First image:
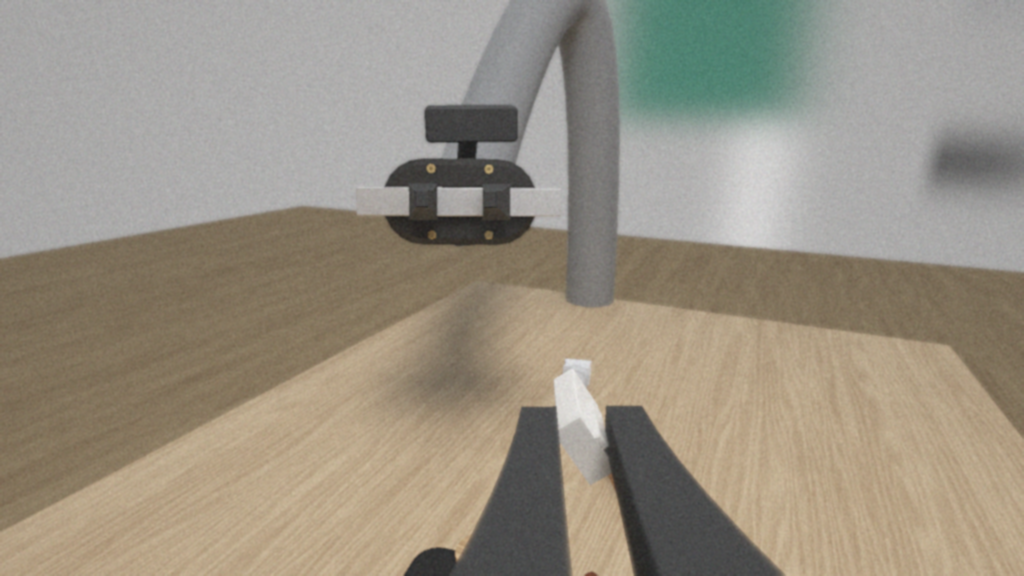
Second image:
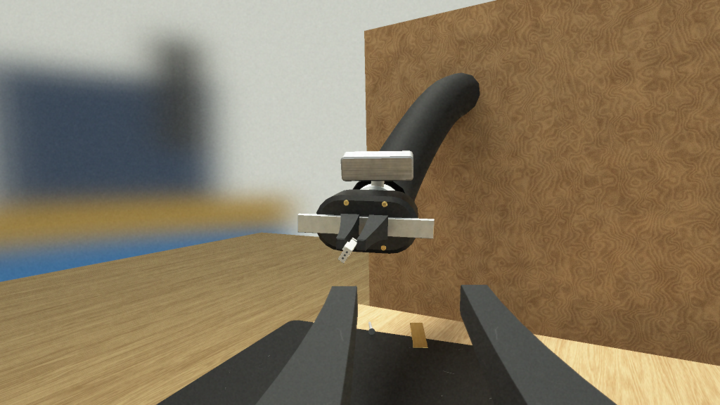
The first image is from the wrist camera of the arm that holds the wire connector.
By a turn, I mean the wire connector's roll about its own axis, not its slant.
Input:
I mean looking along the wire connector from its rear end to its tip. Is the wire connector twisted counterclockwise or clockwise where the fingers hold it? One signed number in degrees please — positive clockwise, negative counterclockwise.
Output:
-32
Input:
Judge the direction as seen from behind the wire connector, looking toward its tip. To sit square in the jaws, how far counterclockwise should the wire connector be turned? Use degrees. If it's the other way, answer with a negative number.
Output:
-32
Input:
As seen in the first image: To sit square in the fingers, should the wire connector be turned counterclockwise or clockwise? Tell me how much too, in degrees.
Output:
Clockwise, 32°
